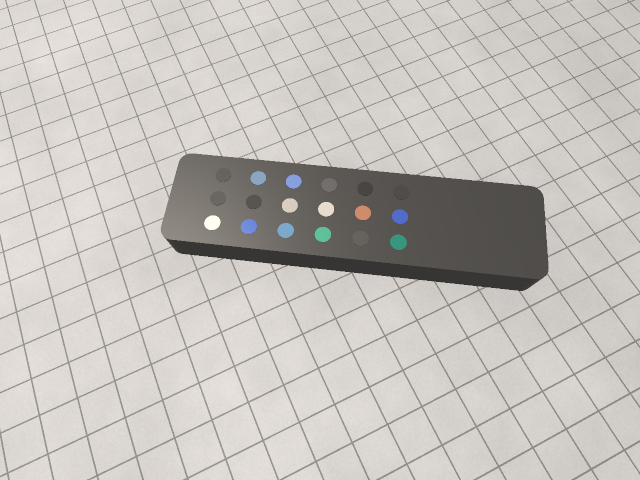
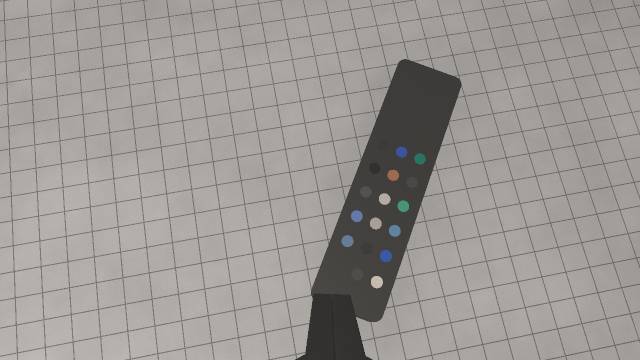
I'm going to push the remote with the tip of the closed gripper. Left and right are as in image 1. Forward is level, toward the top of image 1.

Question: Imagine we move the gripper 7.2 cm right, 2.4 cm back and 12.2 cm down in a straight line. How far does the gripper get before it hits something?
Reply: All the way
